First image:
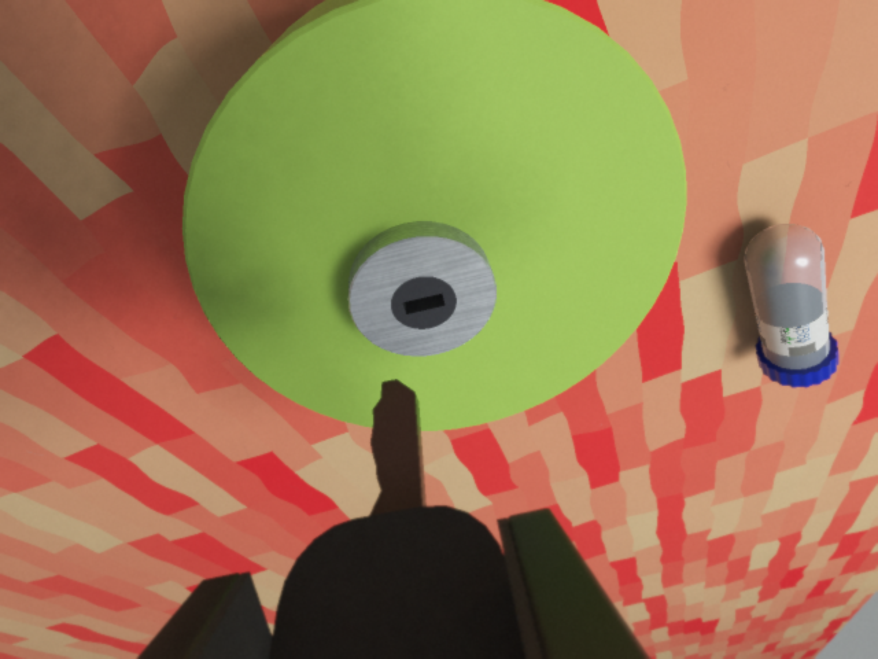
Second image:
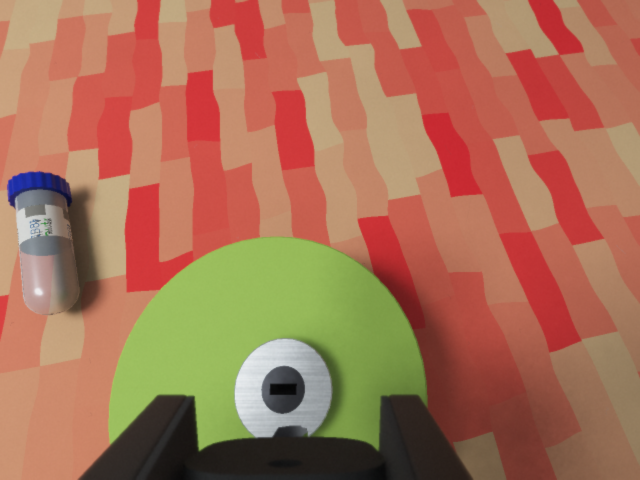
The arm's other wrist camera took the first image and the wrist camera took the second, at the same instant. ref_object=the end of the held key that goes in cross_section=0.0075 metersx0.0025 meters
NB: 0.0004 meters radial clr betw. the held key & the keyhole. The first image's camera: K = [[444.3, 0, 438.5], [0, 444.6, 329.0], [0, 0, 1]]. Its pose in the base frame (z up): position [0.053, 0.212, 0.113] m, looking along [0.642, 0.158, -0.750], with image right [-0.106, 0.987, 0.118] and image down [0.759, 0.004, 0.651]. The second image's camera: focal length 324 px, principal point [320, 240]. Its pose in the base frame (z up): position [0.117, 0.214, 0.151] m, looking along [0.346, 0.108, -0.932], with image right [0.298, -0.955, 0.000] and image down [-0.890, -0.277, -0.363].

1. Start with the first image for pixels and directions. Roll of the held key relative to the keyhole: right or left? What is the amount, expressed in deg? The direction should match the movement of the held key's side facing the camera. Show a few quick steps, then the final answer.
Across its tip, its midline runs from [384, 386] to [398, 384]
Matched to the keyhole, that would run from [384, 386] to [398, 384]
So it's rolled about 0°
Answer: 0°

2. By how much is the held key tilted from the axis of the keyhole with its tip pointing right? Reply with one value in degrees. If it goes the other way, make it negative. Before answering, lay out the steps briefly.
Tip at [391, 385]
30 mm back along its center line: [395, 619]
If it were straight, that would be at [403, 614]
The difference has a component of 8.9 px left
At about 10.23 px/mm, that's 8.9 / 10.23 = 0.9 mm
Its tail end leans asin(0.9 / 30) = 2° that way, so its tip points right
Answer: 2

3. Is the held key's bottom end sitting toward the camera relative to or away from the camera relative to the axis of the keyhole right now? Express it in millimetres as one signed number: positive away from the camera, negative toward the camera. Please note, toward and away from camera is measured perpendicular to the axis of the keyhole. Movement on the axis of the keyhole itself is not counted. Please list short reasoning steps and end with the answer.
Tip at [391, 385], keyhole at [423, 304]
Gap along the axis ≈ 26.5 mm
Pushed straight in, it lands at [386, 283]
Its miss has a component of 24.5 px toward the camera
Scale that way ≈ 4.09 px/mm
Offset = 24.5 / 4.09 = 6.0 mm
Answer: -6.0

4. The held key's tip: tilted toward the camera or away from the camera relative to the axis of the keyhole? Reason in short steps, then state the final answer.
Tip at [391, 385]
30 mm back along its center line: [395, 619]
If it were straight, that would be at [403, 614]
The difference has a component of 4.6 px away from the camera
At about 3.44 px/mm, that's 4.6 / 3.44 = 1.3 mm
Its tail end leans asin(1.3 / 30) = 2° that way, so its tip points toward the camera
Answer: toward
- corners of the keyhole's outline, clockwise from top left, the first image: [402, 302], [442, 293], [445, 305], [406, 314]
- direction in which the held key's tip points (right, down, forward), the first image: [-0.09, -0.69, 0.72]
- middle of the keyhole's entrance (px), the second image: [283, 389]
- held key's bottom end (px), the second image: [295, 431]
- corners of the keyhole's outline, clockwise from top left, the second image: [270, 383], [296, 383], [296, 394], [269, 394]
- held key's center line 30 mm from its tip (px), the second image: [288, 462]
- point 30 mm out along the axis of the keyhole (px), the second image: [268, 398]
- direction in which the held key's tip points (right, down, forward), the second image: [-0.04, 0.40, 0.92]
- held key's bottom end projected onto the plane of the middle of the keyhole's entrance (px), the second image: [302, 414]

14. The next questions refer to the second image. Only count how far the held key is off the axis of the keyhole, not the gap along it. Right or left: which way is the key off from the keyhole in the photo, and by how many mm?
Right, 5.9 mm

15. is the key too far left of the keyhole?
no
